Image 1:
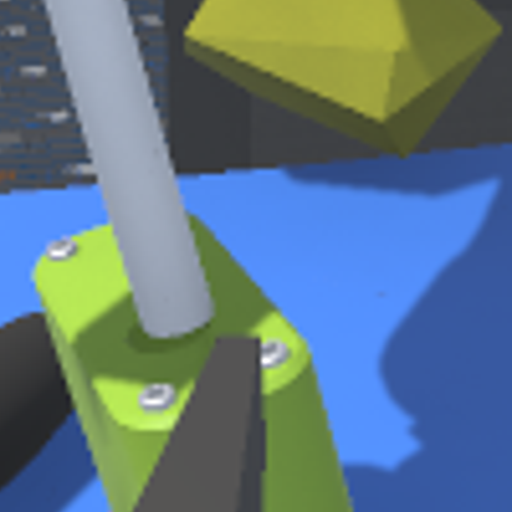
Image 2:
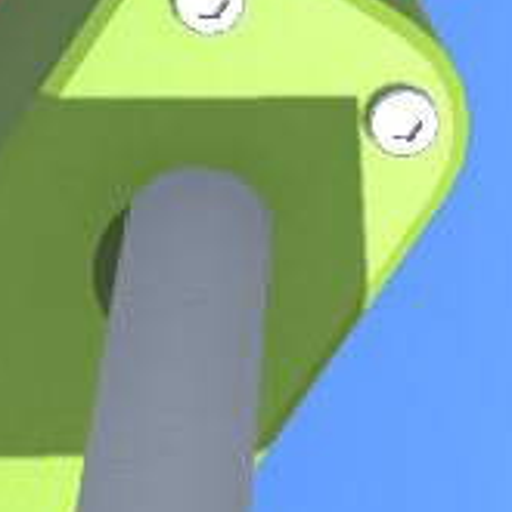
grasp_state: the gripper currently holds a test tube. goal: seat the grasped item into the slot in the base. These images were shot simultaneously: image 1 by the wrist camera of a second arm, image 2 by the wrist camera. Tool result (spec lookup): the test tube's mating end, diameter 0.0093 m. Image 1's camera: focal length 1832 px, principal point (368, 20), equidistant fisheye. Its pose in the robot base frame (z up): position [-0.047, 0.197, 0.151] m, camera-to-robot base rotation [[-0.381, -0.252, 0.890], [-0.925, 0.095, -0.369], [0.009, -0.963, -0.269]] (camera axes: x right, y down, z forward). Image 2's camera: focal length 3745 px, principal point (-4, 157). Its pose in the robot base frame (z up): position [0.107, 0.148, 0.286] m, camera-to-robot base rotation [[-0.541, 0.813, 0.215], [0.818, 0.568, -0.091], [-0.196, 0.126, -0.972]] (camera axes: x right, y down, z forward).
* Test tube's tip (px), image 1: (179, 322)
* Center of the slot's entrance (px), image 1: (168, 329)
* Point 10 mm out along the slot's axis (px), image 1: (148, 262)
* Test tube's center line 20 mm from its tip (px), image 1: (135, 175)
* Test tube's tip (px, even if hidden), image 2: (198, 228)
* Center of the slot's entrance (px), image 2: (179, 272)
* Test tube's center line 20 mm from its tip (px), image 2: (182, 358)
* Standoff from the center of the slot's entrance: 2 mm
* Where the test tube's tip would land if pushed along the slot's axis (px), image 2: (196, 218)
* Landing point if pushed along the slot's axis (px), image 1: (184, 338)

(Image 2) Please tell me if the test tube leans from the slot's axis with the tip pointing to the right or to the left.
Right

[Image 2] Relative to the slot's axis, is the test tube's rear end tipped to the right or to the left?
Left

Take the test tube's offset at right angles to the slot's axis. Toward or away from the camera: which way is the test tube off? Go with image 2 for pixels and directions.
Toward the camera

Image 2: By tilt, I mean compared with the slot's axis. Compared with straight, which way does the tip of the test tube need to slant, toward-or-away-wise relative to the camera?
Away from the camera

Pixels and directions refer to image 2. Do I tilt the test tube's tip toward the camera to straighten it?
No.
